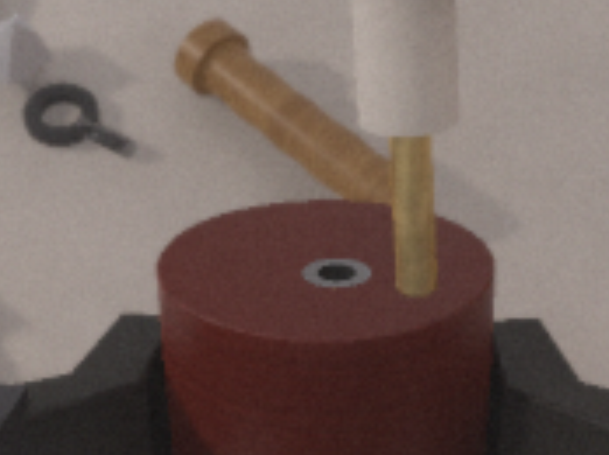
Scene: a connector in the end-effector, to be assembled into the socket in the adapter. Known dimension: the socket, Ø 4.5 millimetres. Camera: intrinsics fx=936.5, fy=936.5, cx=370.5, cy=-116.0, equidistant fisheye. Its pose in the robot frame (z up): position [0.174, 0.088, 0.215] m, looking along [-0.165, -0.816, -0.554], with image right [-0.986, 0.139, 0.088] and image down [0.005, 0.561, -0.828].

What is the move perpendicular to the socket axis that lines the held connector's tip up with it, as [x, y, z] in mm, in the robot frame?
[6.0, -12.4, -7.9]
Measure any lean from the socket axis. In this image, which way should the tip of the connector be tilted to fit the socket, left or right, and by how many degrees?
Left, 3 degrees
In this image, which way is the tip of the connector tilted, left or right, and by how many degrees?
Right, 3 degrees
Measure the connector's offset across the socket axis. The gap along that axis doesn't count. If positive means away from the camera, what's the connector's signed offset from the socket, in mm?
-13 mm
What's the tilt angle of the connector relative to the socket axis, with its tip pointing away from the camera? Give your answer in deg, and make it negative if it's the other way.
2
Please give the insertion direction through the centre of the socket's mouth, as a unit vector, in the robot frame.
[0.00, 0.54, -0.84]
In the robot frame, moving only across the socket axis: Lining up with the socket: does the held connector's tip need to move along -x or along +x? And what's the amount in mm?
6 mm +x
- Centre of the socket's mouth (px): [336, 272]
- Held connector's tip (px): [417, 291]
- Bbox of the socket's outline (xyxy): [316, 264, 356, 281]
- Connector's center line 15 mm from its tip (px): [410, 150]
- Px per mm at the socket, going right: 8.9
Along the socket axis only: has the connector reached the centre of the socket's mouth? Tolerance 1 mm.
No
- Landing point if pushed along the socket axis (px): [416, 329]
